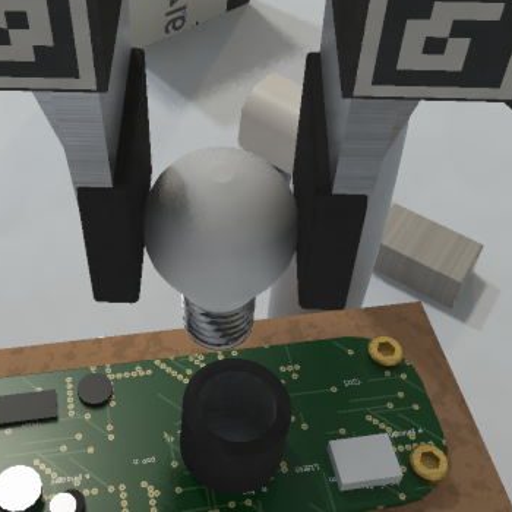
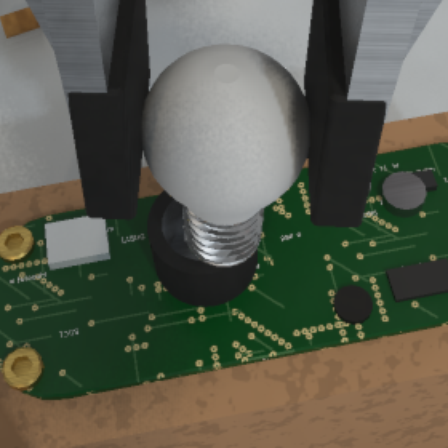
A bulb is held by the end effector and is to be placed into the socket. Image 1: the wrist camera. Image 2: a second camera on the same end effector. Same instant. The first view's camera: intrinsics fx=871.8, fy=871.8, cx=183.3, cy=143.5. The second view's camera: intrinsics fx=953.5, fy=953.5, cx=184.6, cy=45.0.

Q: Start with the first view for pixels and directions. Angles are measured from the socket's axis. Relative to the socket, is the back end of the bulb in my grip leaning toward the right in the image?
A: No
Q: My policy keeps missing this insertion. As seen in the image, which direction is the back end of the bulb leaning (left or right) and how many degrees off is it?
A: Left, 3 degrees
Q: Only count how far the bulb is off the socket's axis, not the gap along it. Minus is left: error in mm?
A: -5.0 mm
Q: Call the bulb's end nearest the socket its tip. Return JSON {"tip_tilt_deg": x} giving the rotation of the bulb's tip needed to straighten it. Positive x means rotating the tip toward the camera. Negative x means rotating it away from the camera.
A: {"tip_tilt_deg": 5}
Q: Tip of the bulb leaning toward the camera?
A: No
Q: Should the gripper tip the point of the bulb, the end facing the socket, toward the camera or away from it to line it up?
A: Toward the camera
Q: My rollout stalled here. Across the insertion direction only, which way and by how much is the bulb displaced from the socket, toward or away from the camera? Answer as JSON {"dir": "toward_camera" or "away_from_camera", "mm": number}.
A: {"dir": "away_from_camera", "mm": 7.7}
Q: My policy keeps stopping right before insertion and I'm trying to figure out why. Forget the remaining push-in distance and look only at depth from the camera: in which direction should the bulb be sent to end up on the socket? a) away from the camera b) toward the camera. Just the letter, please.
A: b
